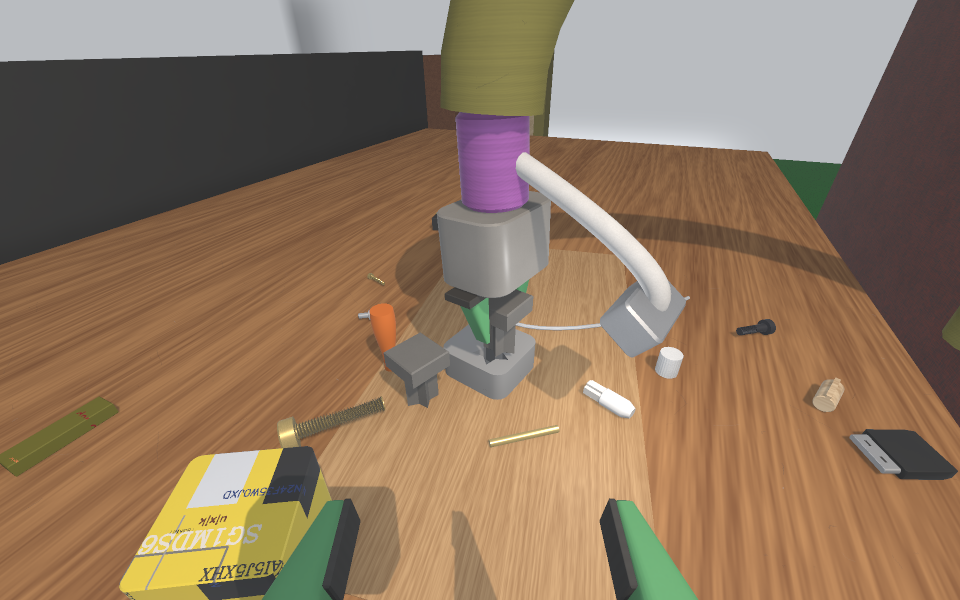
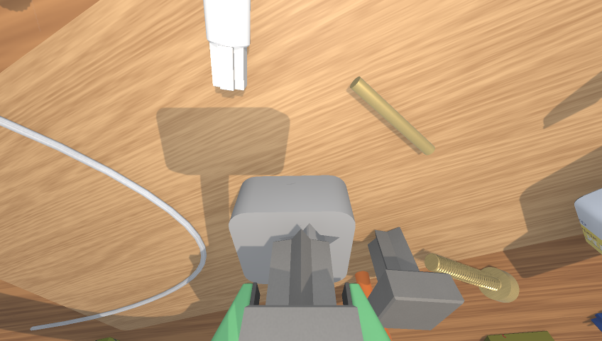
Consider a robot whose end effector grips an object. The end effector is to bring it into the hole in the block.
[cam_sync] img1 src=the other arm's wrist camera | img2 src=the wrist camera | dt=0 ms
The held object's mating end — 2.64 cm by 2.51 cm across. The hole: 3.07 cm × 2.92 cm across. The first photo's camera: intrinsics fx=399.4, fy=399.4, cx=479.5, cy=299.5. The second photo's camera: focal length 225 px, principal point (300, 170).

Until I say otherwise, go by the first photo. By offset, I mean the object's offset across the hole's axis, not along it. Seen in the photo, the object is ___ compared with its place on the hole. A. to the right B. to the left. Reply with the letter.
A
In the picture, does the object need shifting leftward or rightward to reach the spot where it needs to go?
It needs shifting leftward.
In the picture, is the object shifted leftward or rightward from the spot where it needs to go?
It's shifted rightward.
